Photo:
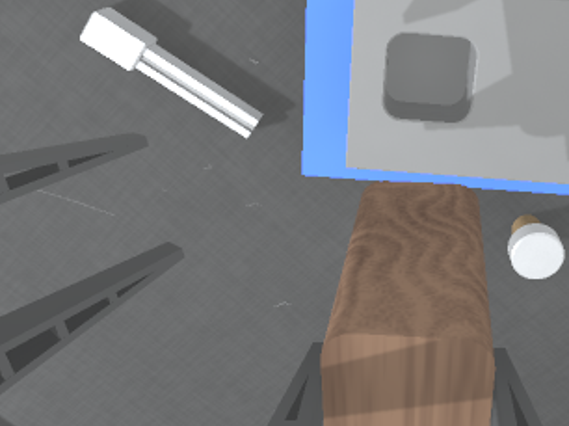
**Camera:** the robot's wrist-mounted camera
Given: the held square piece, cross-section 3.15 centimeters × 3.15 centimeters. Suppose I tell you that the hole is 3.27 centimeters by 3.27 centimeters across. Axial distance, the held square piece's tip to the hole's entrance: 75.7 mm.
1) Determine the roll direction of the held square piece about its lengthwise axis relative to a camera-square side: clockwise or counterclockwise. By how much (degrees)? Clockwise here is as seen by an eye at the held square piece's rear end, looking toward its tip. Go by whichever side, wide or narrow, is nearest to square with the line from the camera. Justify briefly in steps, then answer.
Across its tip, its midline runs from [361, 231] to [477, 236]
Square to the camera, that would run from [361, 229] to [476, 238]
So it's rolled about 2° counterclockwise
=> Counterclockwise, 2°

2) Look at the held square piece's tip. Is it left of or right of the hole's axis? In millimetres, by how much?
Left, 8.0 mm

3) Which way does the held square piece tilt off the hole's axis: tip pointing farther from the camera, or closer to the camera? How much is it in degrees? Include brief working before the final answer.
Tip at [418, 233]
50 mm back along its center line: [409, 366]
If it were straight, that would be at [424, 354]
The difference has a component of 11.6 px farther from the camera
At about 4.13 px/mm, that's 11.6 / 4.13 = 2.8 mm
Its rear end leans asin(2.8 / 50) = 3° that way, so its tip points closer to the camera
=> Closer, 3°

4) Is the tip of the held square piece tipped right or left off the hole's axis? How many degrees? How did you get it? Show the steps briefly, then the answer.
Tip at [418, 233]
50 mm back along its center line: [409, 366]
If it were straight, that would be at [424, 354]
The difference has a component of 17.1 px left
At about 5.04 px/mm, that's 17.1 / 5.04 = 3.4 mm
Its rear end leans asin(3.4 / 50) = 4° that way, so its tip points right
=> Right, 4°

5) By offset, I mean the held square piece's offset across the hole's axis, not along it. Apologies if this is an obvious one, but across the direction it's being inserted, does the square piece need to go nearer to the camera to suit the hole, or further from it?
nearer

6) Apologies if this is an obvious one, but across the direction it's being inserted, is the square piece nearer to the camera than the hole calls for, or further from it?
further
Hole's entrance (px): [430, 79]
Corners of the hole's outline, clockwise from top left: [389, 31], [479, 39], [468, 124], [382, 118]
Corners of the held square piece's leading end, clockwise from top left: [360, 179], [480, 184], [473, 284], [361, 278]
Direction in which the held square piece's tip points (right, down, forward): [0.06, -0.41, 0.91]
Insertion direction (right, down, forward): [0.00, -0.35, 0.94]
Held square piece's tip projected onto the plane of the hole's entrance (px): [414, 139]
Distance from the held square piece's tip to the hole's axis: 24.4 mm
